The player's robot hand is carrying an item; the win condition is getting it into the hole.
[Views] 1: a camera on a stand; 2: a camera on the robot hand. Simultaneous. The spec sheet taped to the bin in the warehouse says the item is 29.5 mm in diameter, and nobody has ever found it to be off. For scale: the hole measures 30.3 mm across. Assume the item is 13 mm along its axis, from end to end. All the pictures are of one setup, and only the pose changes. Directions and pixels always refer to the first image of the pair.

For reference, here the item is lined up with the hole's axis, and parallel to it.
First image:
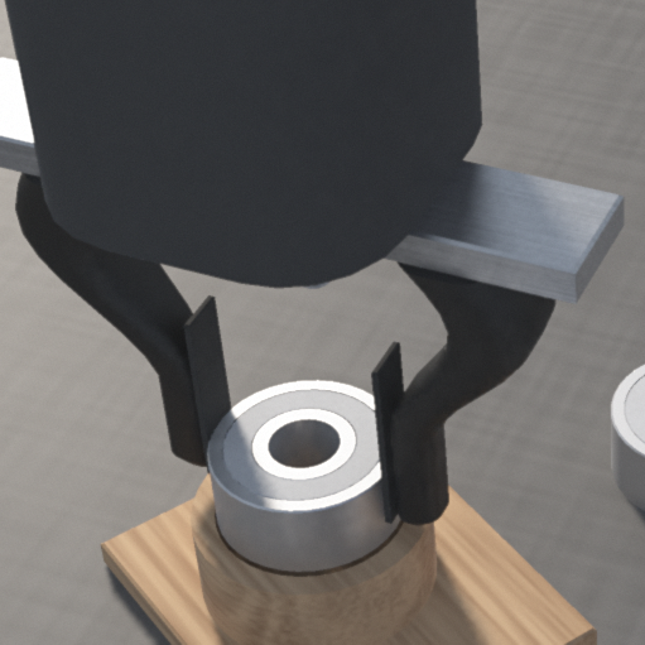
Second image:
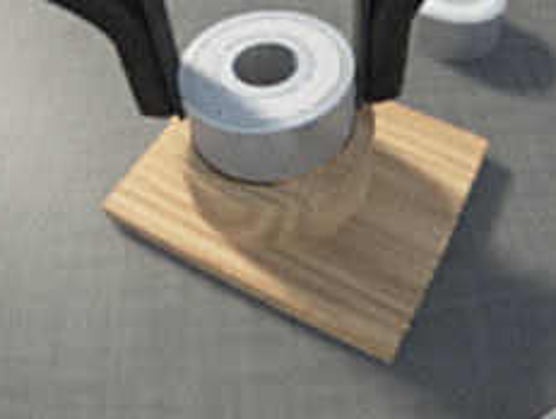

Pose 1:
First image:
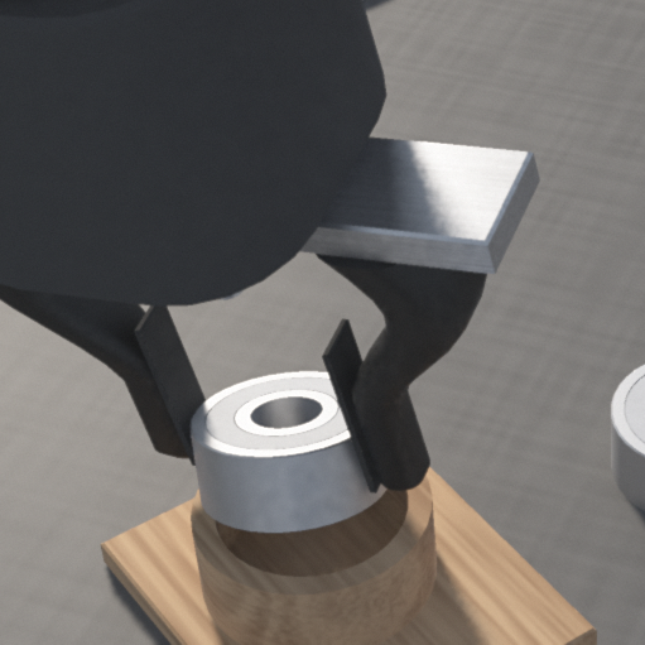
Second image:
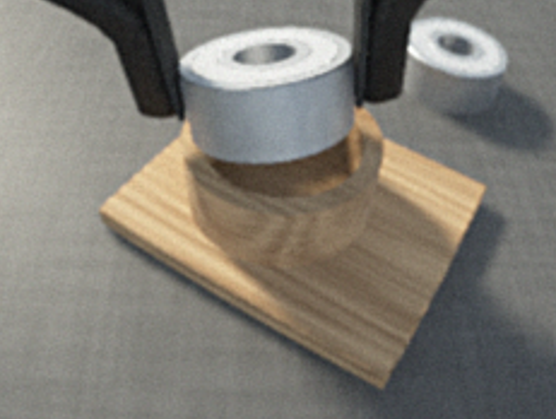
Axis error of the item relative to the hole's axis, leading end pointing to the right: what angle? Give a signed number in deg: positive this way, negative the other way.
0

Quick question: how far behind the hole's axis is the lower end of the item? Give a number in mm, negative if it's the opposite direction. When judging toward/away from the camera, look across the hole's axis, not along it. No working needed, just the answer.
1

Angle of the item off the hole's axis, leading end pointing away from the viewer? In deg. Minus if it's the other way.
-16

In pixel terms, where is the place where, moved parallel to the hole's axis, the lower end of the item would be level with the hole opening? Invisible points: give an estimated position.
(298, 505)

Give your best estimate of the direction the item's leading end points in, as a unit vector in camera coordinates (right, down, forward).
[0.06, 0.92, 0.38]

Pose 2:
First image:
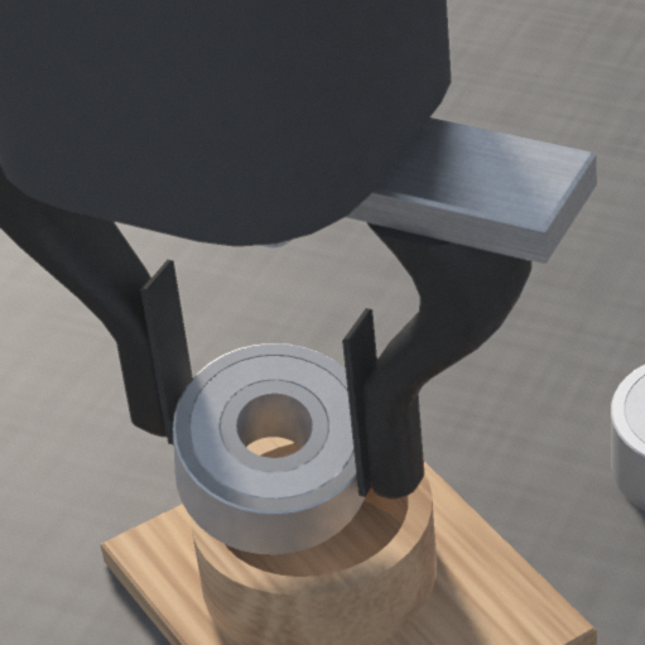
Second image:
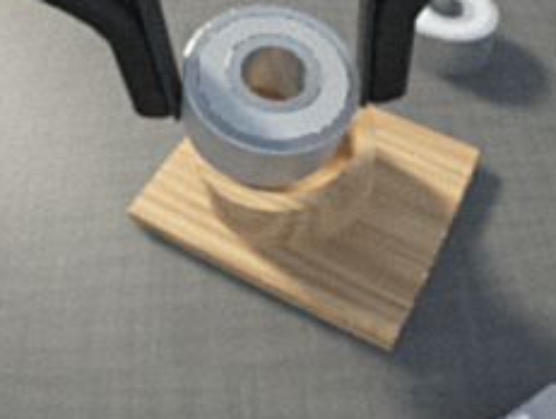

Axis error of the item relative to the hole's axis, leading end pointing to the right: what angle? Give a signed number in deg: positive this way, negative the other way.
-5

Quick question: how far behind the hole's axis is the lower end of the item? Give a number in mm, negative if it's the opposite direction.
-2

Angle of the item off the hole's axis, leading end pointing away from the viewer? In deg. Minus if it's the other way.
17

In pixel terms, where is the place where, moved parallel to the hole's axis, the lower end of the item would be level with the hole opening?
(280, 520)

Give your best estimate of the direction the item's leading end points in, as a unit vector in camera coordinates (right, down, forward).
[-0.14, 0.58, 0.80]

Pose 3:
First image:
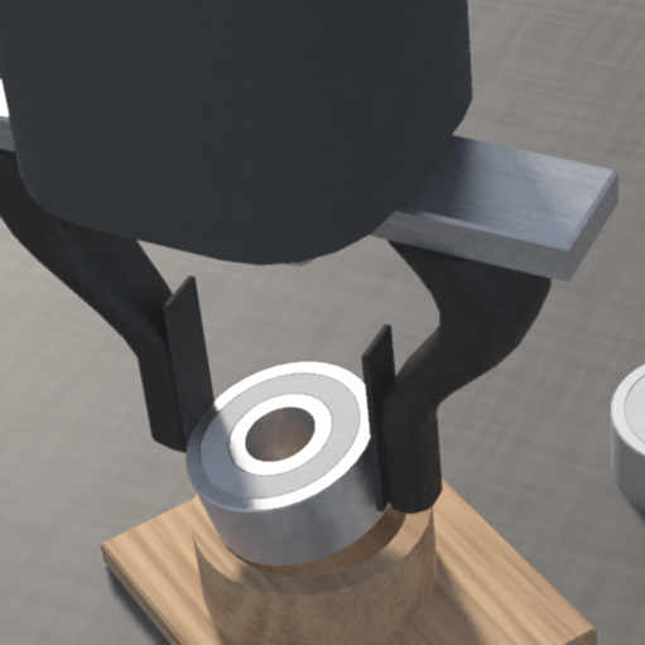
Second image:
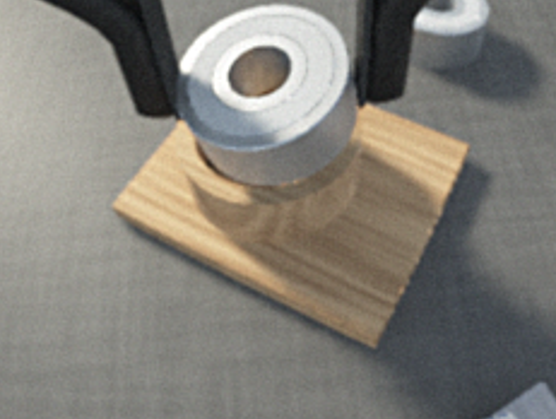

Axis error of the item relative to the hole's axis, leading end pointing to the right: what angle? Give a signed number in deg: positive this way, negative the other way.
13

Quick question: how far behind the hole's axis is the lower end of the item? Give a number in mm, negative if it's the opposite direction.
-5

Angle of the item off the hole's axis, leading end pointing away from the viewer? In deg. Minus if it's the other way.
2

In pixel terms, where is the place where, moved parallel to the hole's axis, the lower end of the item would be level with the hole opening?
(311, 531)

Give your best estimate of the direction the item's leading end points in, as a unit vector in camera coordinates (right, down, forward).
[0.21, 0.71, 0.67]

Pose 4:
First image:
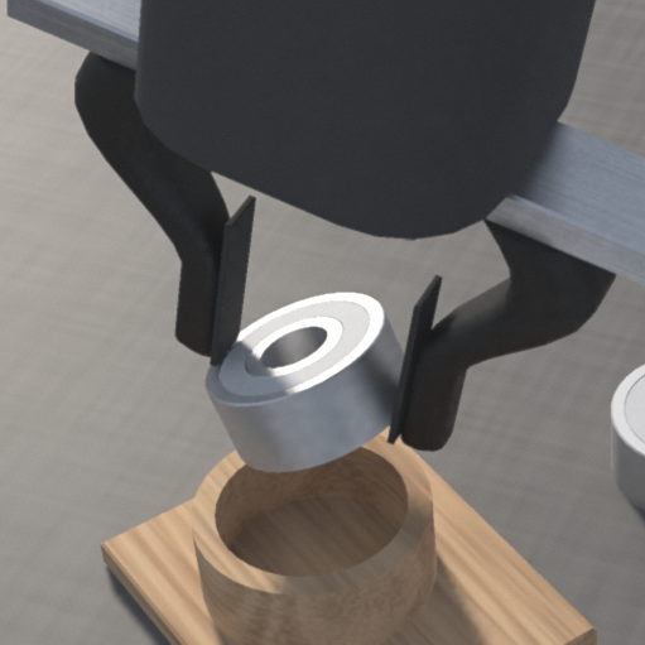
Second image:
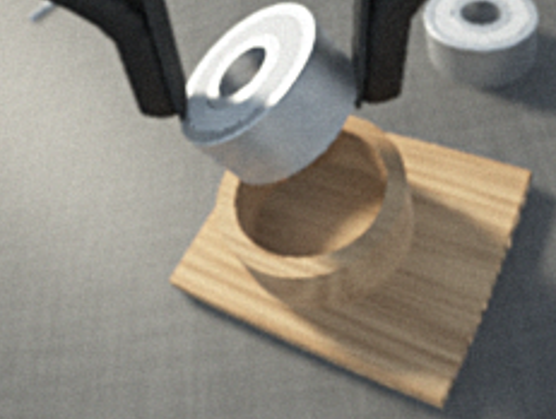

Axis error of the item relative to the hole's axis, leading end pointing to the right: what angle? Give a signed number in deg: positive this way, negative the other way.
16

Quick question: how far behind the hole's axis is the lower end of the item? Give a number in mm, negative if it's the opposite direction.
6

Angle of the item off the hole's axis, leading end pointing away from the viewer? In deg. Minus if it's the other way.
-13

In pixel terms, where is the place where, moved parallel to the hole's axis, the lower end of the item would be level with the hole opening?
(333, 477)

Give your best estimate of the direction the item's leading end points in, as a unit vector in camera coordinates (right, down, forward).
[0.32, 0.83, 0.46]

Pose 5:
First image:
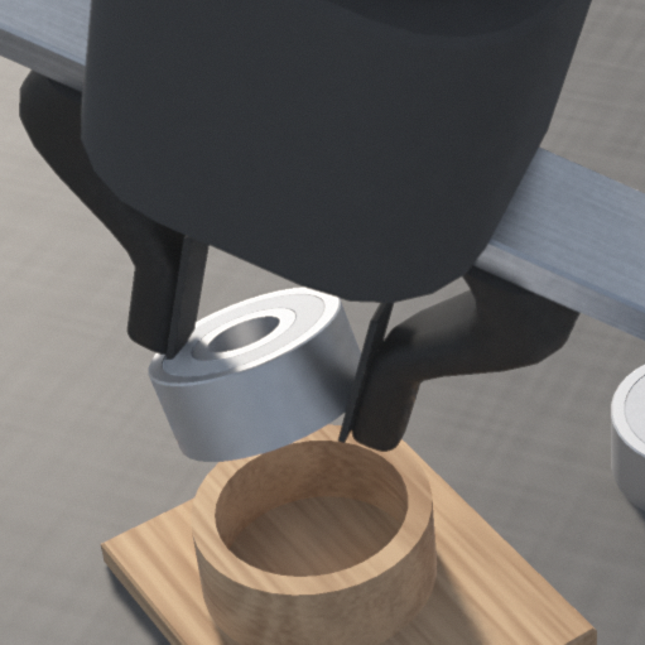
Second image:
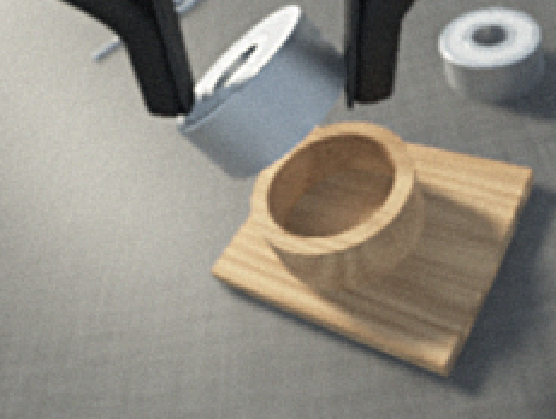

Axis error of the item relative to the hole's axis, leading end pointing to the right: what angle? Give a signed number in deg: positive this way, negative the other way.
14

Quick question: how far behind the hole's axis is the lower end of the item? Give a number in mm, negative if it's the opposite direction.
-7

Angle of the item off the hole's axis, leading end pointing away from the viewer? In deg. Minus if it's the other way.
-20

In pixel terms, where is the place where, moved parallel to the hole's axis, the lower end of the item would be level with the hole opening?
(292, 539)

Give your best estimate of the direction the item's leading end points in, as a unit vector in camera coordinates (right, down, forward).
[0.30, 0.89, 0.35]
